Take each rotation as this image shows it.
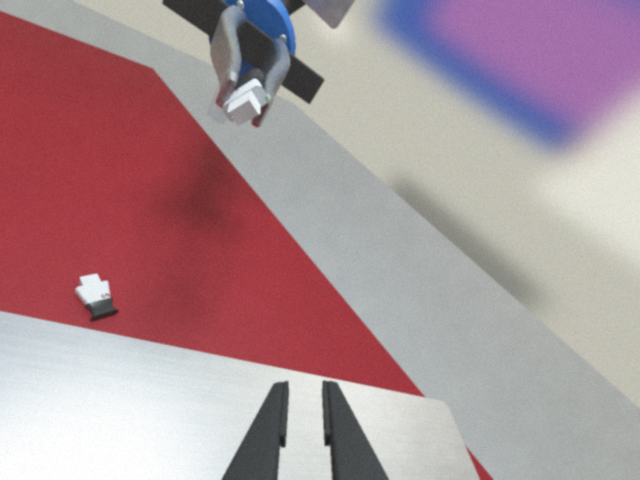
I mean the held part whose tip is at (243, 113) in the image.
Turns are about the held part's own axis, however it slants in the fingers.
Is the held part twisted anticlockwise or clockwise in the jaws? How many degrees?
Clockwise, 29°
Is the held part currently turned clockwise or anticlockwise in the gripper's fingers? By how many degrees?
Clockwise, 29°
